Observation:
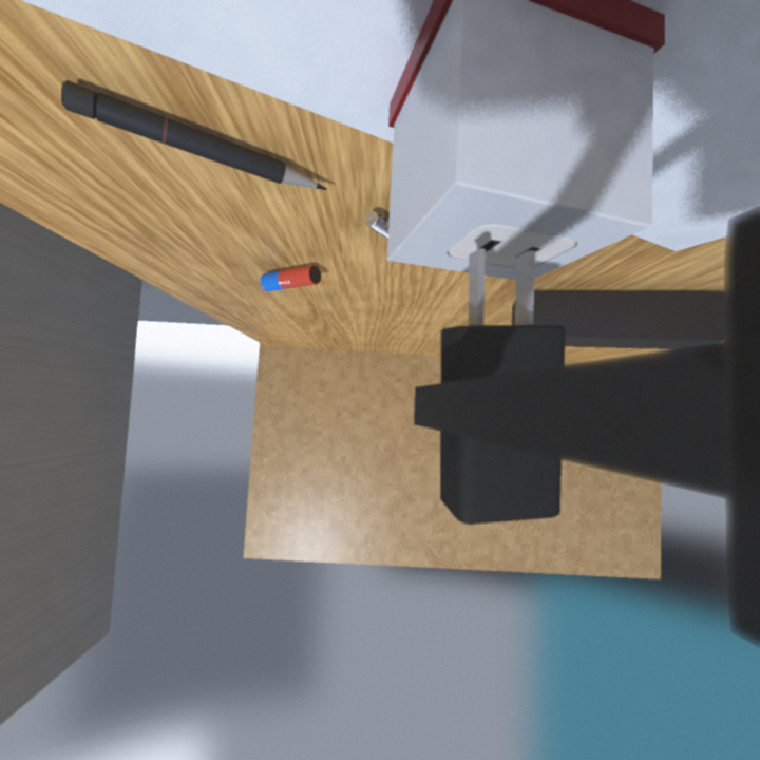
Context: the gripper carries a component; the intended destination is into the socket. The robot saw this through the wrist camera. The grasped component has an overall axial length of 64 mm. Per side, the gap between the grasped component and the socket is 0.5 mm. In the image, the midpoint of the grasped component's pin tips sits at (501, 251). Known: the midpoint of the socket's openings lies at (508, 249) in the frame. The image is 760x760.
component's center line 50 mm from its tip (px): (498, 452)
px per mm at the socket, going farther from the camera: 1.4
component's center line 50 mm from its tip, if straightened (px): (494, 457)
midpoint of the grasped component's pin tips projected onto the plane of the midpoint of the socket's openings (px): (502, 222)
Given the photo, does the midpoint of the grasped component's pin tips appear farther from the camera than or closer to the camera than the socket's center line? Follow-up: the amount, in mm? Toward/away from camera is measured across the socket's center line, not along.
closer, 17.2 mm
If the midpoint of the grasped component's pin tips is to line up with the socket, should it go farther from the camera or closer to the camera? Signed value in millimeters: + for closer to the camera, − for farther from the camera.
-17.2
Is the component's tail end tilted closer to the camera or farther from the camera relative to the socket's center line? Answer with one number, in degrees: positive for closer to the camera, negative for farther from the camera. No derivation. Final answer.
-9
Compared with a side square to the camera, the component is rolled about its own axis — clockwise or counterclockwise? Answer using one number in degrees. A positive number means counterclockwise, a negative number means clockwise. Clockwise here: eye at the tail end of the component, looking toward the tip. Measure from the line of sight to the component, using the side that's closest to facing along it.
-25
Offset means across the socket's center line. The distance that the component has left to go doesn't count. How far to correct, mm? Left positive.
-1.9 mm
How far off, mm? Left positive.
1.9 mm
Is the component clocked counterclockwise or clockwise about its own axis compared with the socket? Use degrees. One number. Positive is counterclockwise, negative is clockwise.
+7
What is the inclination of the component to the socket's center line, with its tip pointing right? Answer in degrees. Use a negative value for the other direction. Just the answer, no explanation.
-1
